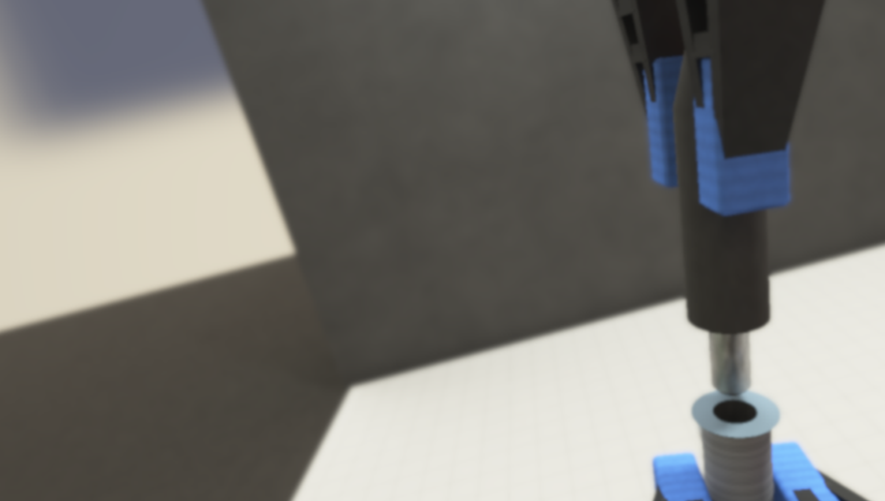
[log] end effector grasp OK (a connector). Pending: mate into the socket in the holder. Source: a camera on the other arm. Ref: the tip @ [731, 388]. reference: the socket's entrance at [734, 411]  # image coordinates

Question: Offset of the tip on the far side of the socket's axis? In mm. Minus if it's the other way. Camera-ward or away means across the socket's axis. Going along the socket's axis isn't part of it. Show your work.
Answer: Tip at [731, 388], socket at [734, 411]
Gap along the axis ≈ 1.7 mm
Pushed straight in, it lands at [731, 398]
Its miss has a component of 12.8 px further from the camera
Scale that way ≈ 4.0 px/mm
Offset = 12.8 / 4.0 = 3.2 mm
Answer: 3.2
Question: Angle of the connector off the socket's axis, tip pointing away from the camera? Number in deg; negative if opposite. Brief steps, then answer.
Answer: Tip at [731, 388]
20 mm back along its center line: [725, 253]
If it were straight, that would be at [724, 253]
The difference has a component of 0.3 px nearer to the camera
At about 2.43 px/mm, that's 0.3 / 2.43 = 0.1 mm
Its back end leans asin(0.1 / 20) = 0° that way
Answer: 0
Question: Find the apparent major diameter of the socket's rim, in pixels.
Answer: 45
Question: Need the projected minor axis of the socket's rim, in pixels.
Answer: 24
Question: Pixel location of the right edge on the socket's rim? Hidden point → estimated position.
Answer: [757, 412]
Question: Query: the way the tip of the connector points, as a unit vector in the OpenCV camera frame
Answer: [0.11, 0.96, 0.25]
